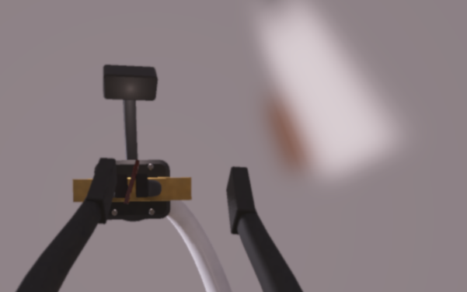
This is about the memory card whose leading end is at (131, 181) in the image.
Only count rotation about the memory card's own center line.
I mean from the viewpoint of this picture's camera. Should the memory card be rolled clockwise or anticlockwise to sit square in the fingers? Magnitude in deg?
Anticlockwise, 17°
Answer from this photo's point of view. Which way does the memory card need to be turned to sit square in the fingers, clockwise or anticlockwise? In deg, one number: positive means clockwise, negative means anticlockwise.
-17
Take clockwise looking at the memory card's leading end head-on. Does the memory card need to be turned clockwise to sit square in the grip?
No
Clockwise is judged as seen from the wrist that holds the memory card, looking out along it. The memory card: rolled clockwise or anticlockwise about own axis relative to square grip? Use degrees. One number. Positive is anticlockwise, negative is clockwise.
17
